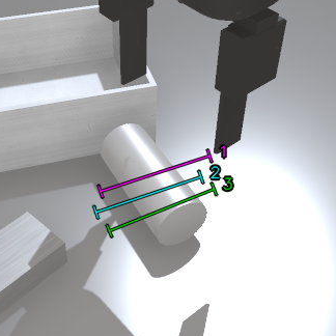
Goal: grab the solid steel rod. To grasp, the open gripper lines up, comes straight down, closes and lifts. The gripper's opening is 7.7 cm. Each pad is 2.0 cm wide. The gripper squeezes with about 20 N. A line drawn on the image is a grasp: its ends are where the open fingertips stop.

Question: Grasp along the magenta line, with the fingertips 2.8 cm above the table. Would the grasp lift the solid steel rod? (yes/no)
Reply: no
